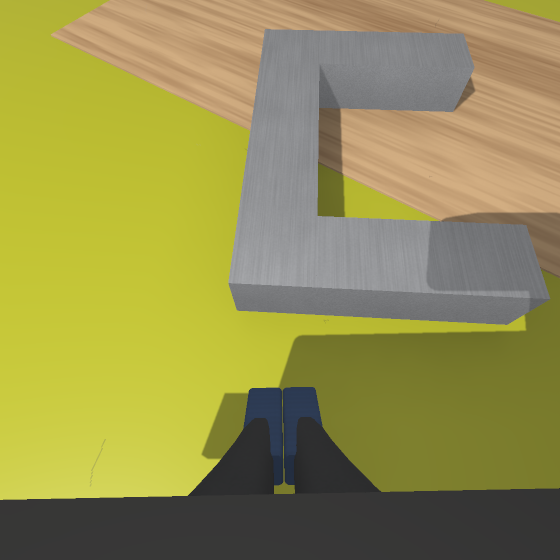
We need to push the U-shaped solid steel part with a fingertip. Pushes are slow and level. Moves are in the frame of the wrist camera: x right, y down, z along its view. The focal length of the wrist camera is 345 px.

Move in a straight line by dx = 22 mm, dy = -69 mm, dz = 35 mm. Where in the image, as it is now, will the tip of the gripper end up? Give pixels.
[333, 204]

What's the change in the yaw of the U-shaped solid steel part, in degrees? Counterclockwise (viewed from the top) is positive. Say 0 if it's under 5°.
0

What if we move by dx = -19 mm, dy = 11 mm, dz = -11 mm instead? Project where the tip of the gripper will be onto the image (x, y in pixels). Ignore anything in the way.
[215, 452]

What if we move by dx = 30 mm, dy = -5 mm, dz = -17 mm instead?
[394, 402]

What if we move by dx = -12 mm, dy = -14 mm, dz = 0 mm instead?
[242, 354]

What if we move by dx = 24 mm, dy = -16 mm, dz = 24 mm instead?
[344, 336]
